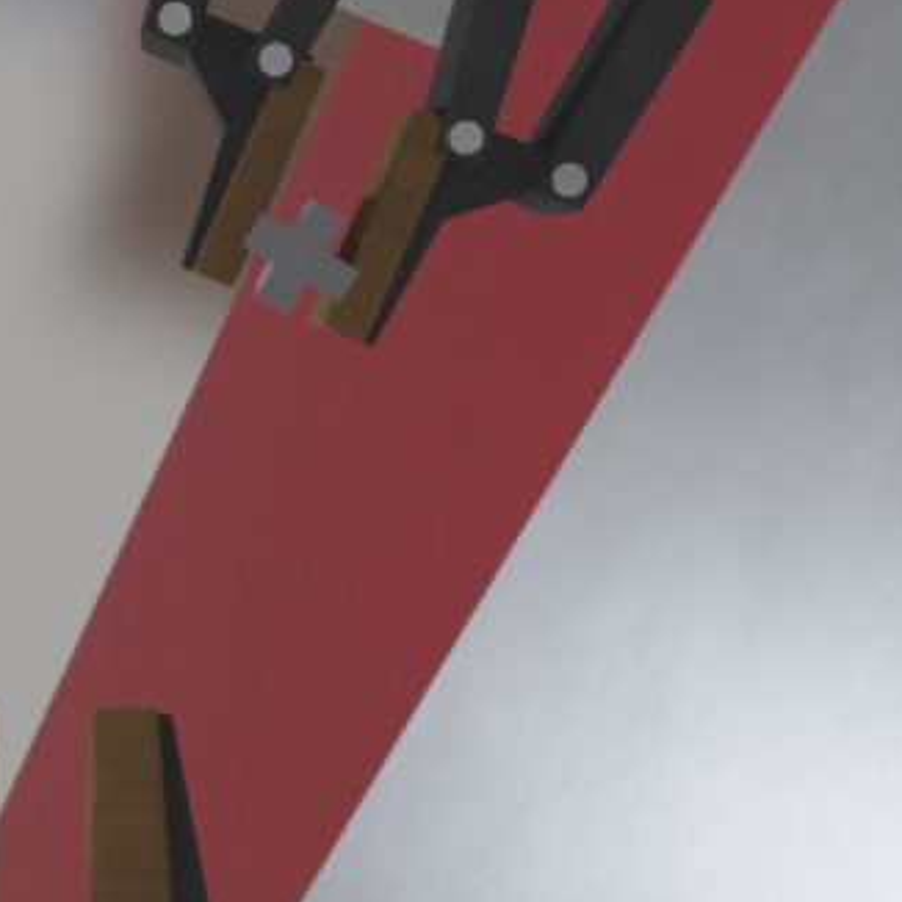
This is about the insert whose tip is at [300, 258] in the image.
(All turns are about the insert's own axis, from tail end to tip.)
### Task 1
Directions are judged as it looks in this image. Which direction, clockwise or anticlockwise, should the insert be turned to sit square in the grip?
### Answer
Anticlockwise
